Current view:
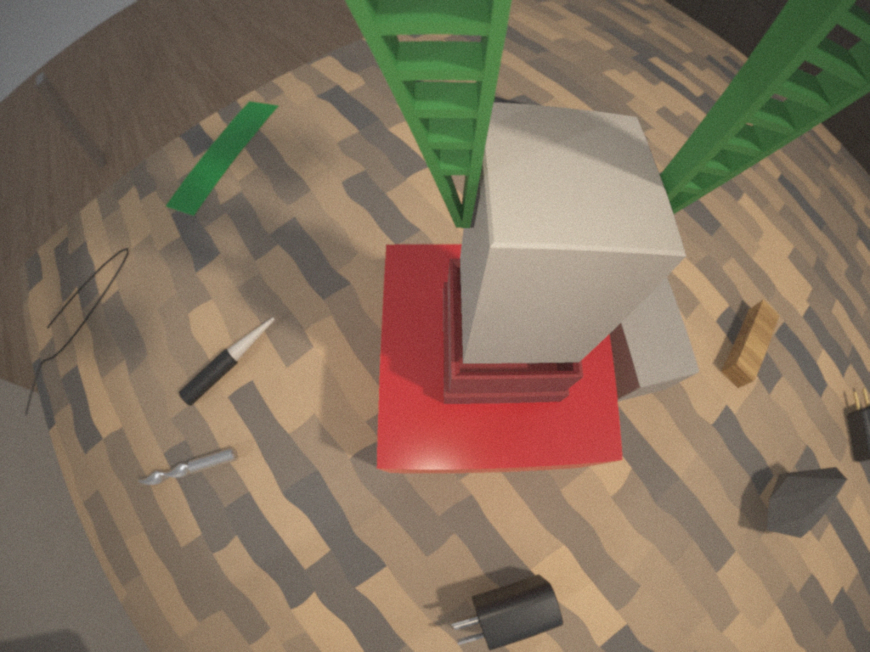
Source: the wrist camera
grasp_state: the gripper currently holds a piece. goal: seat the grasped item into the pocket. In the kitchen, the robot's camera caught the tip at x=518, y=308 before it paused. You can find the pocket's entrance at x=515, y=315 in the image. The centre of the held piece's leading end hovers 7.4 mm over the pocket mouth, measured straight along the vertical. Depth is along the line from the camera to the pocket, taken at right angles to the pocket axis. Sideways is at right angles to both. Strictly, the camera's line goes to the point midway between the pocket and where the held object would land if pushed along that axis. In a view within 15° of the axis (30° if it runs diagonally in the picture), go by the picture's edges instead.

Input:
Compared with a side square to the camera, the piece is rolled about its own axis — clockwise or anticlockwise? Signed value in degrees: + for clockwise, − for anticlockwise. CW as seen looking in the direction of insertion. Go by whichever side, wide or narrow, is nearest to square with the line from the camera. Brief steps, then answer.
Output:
Across its tip, its midline runs from x=463, y=308 to x=570, y=309
Square to the camera, that would run from x=468, y=286 to x=567, y=331
So it's rolled about 27° anticlockwise
So: -27

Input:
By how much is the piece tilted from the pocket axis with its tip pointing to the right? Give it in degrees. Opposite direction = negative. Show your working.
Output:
Tip at x=518, y=308
50 mm back along its center line: x=547, y=243
If it were straight, that would be at x=547, y=243
The difference has a component of 0.1 px to the left
At about 3.25 px/mm, that's 0.1 / 3.25 = 0.0 mm
Its back end leans asin(0.0 / 50) = 0° that way
So: 0
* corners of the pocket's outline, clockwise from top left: x=457, y=265, x=562, y=266, x=575, y=369, x=459, y=371
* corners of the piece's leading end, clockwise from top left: x=462, y=260, x=563, y=262, x=576, y=360, x=465, y=361
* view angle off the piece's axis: 26°
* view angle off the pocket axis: 25°
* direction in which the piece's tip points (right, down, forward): [0.00, 0.36, 0.93]
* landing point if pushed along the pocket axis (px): x=515, y=315
